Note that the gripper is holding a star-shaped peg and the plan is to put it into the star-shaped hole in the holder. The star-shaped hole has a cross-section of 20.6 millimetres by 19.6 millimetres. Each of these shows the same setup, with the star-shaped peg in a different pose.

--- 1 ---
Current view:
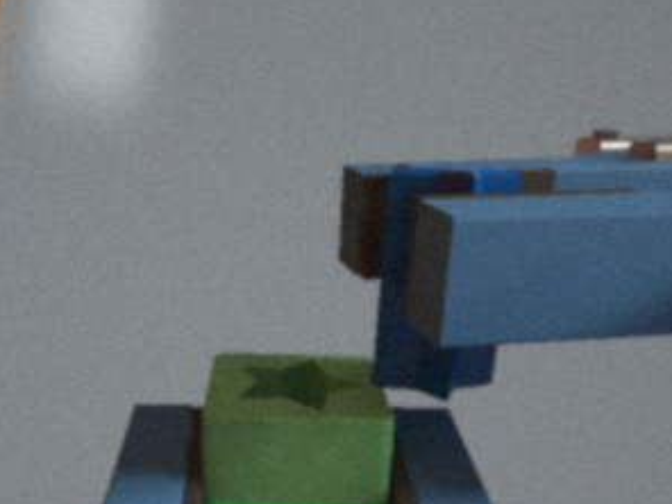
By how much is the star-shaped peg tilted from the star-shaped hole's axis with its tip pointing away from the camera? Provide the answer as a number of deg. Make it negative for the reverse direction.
-2

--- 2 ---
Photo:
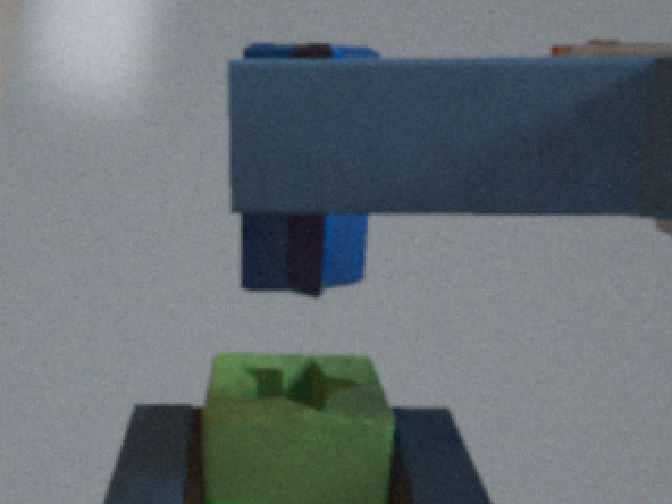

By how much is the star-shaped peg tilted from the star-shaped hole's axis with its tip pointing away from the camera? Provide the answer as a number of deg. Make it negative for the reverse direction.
0

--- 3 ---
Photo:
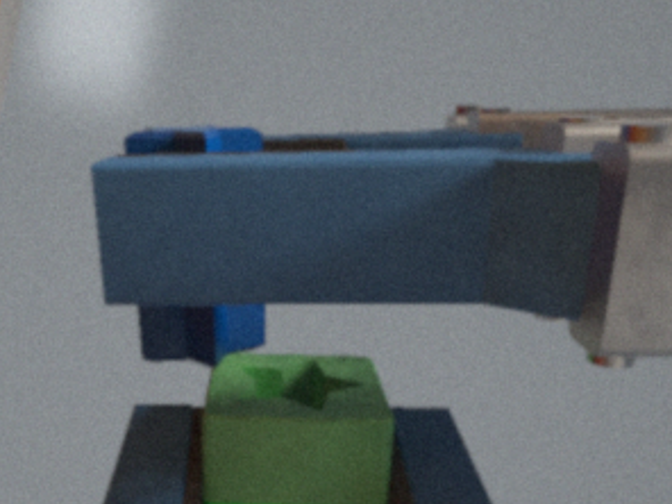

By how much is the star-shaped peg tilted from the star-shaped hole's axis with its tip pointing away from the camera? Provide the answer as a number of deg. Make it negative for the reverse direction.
0

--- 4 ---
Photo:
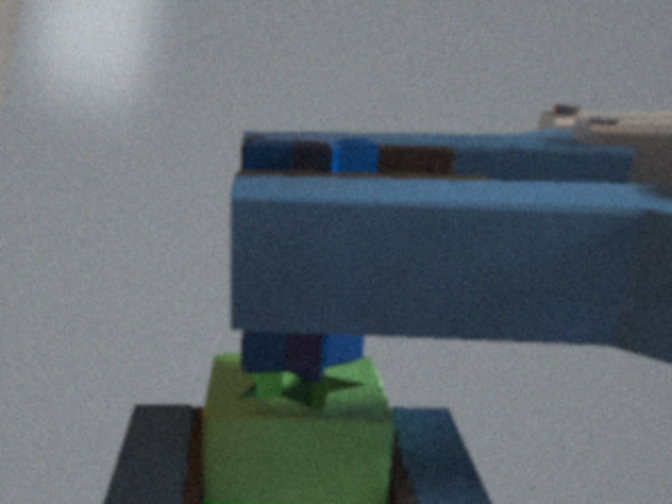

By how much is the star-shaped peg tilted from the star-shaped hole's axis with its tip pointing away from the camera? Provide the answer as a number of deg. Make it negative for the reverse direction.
0

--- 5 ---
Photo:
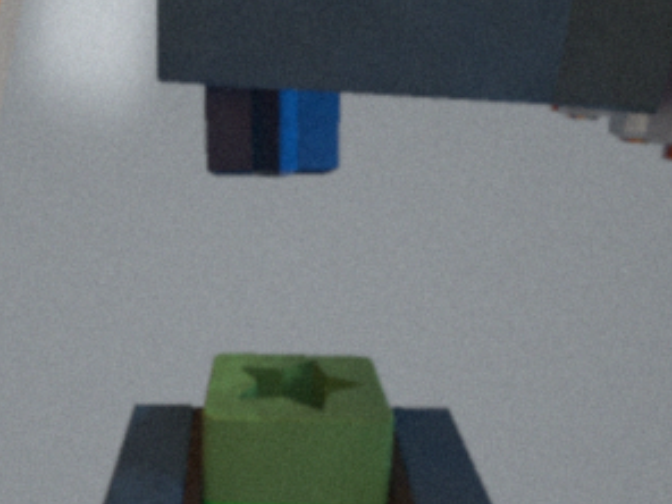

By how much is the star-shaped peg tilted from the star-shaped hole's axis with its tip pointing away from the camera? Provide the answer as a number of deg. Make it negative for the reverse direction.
-3
